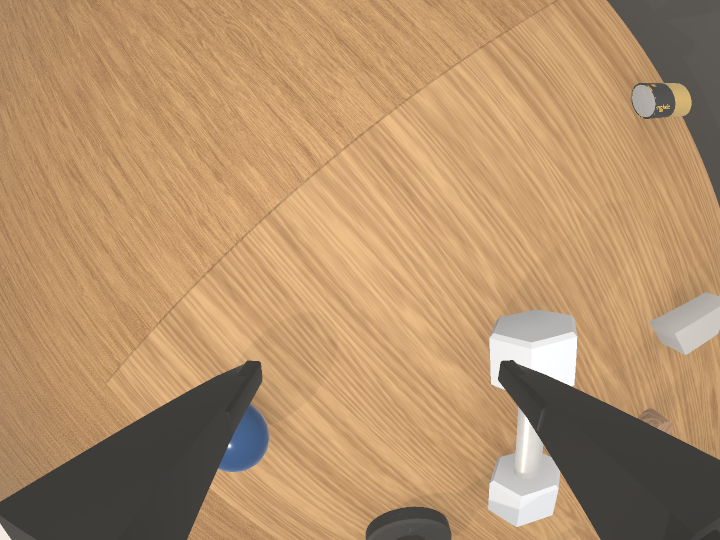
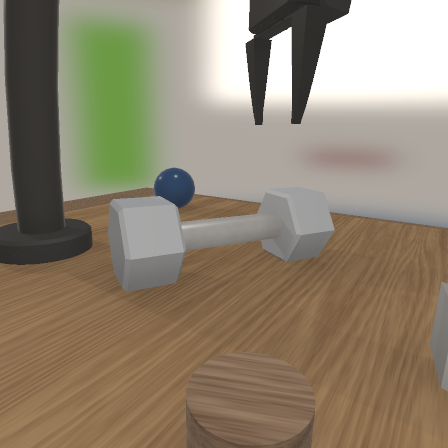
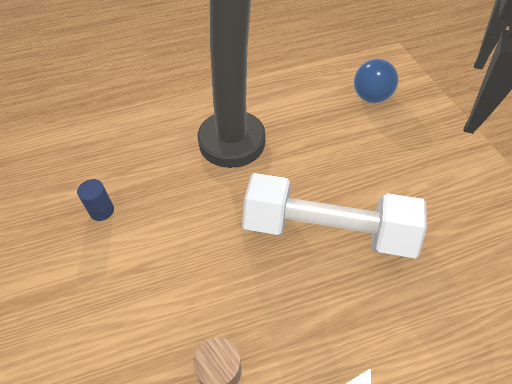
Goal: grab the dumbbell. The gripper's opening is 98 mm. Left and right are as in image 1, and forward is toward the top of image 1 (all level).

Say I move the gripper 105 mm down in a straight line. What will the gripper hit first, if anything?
Nothing
